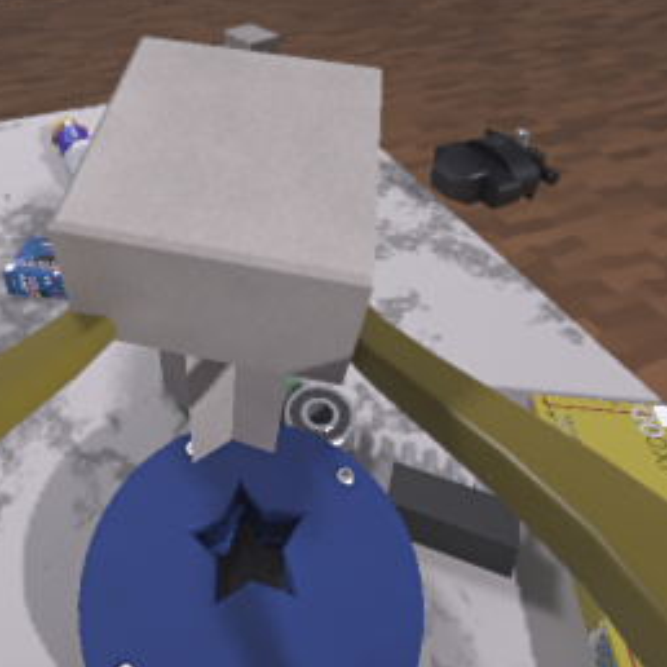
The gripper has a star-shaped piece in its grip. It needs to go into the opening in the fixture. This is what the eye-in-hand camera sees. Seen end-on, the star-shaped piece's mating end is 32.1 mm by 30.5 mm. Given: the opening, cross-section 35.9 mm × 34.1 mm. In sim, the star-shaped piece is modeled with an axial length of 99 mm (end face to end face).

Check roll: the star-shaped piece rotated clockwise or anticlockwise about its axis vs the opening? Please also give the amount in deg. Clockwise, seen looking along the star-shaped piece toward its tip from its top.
anticlockwise, 1 degree
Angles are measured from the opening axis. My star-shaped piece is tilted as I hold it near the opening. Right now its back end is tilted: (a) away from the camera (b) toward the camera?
b
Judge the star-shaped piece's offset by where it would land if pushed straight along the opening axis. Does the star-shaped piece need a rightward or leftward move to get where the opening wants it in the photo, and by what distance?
Rightward, 3 mm
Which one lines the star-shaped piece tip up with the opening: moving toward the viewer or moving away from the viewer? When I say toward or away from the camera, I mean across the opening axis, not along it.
away
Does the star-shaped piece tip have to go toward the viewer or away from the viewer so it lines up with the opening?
away
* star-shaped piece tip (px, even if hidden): (227, 402)
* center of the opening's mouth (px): (248, 541)
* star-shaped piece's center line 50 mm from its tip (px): (230, 303)
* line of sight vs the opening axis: 30 degrees
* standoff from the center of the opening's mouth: 63 mm
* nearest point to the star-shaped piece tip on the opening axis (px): (240, 396)
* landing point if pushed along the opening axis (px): (237, 547)
